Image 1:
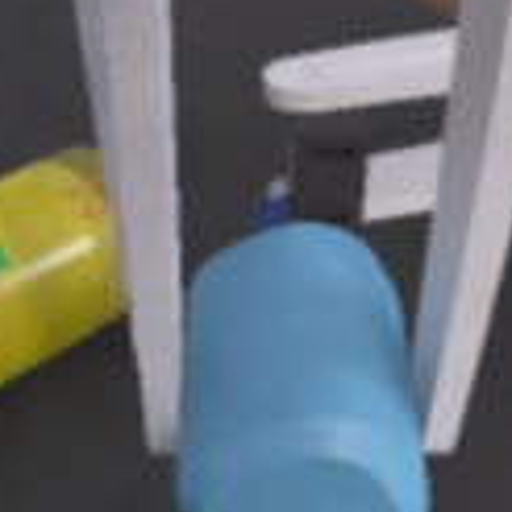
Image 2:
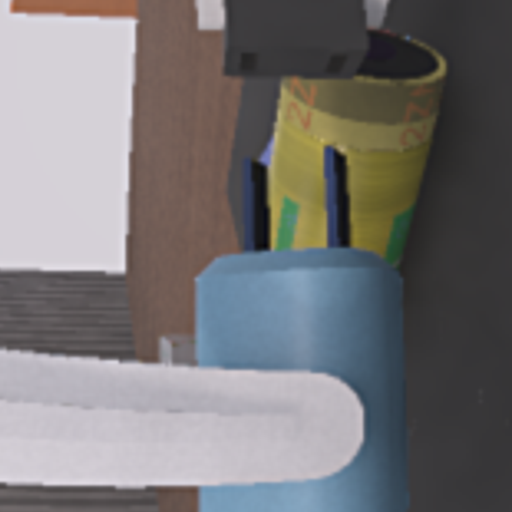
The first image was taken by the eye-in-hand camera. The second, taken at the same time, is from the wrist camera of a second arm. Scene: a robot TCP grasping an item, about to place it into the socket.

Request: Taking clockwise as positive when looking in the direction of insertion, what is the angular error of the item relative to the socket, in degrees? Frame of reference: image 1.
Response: -29°
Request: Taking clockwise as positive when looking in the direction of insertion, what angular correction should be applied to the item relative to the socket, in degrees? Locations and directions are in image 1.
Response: 29°
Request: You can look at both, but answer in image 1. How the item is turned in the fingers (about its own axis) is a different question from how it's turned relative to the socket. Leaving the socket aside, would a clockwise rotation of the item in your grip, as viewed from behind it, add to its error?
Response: No
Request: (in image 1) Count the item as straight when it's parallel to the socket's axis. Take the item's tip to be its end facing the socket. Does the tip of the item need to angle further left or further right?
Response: Further left
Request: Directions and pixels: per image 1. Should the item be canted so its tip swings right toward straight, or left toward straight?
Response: Left
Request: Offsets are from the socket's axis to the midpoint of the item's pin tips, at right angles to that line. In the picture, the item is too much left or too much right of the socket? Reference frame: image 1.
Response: Too much left
